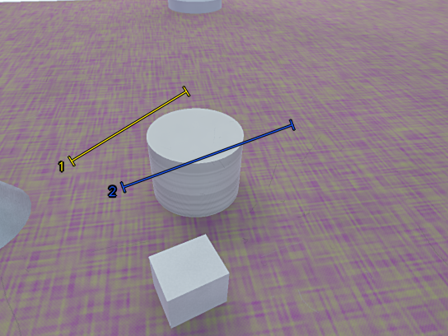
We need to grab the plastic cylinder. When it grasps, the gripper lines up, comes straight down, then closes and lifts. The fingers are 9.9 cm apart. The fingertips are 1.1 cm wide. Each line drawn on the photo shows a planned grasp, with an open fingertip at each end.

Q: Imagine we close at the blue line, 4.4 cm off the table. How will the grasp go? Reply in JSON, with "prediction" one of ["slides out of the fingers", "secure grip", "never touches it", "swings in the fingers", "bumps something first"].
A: {"prediction": "never touches it"}
